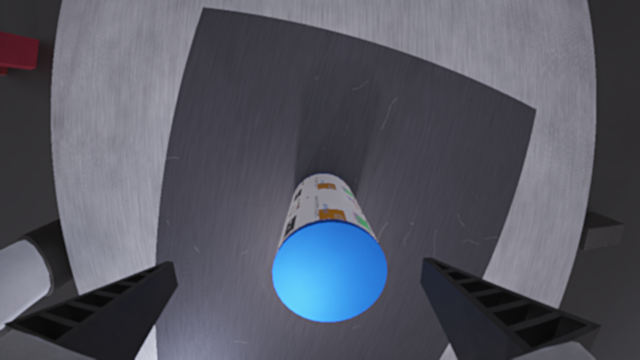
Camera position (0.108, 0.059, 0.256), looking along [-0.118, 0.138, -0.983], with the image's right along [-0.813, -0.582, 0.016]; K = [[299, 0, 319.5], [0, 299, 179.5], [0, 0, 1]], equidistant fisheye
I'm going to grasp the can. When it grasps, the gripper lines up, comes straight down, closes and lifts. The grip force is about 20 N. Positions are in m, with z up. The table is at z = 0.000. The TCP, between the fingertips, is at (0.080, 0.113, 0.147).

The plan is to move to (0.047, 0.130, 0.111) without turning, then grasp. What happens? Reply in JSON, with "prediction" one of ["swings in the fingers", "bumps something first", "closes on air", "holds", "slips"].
{"prediction": "slips"}
